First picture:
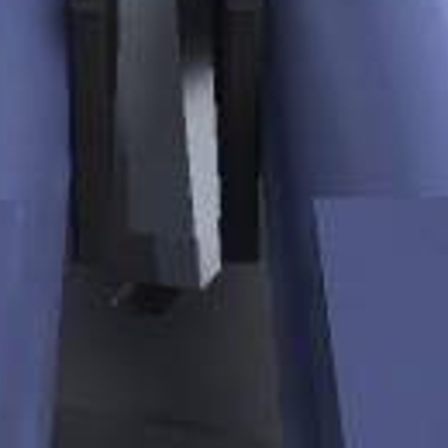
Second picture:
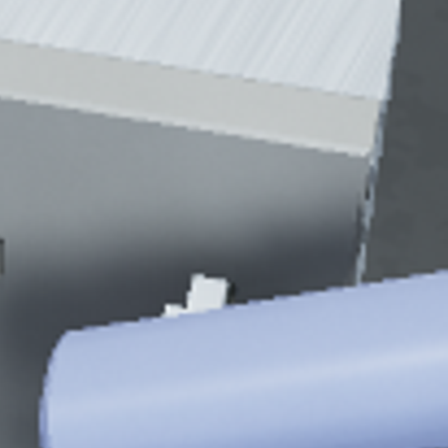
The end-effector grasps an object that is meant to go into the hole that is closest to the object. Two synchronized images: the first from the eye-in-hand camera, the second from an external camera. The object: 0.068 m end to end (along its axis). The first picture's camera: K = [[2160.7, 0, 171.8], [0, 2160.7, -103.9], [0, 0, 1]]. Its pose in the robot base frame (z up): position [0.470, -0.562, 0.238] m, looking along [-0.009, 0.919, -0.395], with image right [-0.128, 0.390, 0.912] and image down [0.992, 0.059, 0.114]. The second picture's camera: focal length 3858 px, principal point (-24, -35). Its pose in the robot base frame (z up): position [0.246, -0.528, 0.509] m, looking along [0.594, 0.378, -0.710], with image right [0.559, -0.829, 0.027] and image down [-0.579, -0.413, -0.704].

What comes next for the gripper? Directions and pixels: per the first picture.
Tilt the object's tail end 2 degrees right and 4 degrees to the near side, pivoting on its tip. Move the object 3.5 mm left and 1.2 mm to the far side. Then push it straight in.

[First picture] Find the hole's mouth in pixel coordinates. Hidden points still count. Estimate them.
(146, 297)

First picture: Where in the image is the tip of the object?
(189, 276)

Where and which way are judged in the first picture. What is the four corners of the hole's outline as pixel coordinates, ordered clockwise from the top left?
(133, 280), (180, 289), (159, 315), (111, 305)

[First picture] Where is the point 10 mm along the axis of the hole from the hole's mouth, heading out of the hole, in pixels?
(141, 188)

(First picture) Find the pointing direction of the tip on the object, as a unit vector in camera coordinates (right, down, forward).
[0.07, 0.95, 0.29]

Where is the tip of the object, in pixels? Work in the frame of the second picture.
(210, 288)

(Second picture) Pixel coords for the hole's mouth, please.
(215, 293)

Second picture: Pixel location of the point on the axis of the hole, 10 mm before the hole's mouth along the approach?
(202, 360)

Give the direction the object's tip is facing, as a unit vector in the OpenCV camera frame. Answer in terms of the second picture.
[0.23, -0.73, 0.64]

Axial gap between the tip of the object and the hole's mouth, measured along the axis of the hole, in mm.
2.5 mm

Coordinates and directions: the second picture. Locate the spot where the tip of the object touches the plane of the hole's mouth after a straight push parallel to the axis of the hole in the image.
(214, 272)

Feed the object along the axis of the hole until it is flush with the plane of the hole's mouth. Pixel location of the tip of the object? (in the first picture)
(190, 303)
